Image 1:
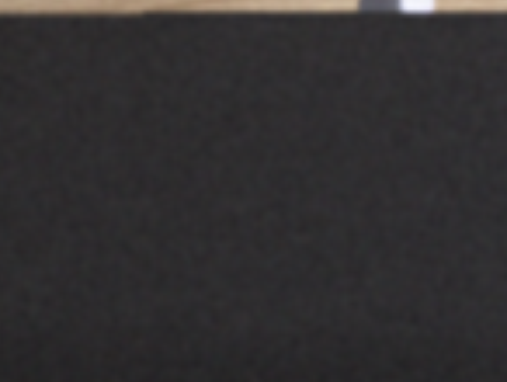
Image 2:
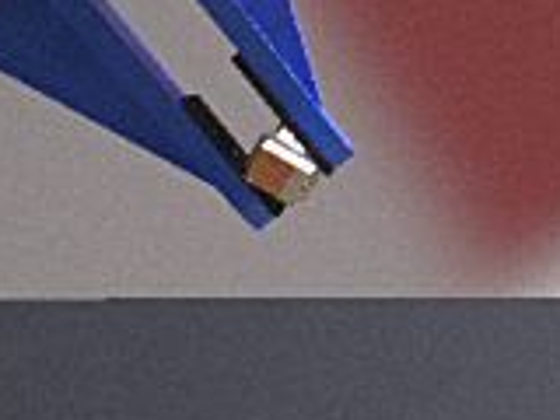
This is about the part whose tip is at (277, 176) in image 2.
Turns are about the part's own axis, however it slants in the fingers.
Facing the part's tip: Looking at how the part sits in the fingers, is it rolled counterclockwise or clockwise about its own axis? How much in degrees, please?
counterclockwise, 20 degrees
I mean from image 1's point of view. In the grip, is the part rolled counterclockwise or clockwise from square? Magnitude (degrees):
clockwise, 20 degrees
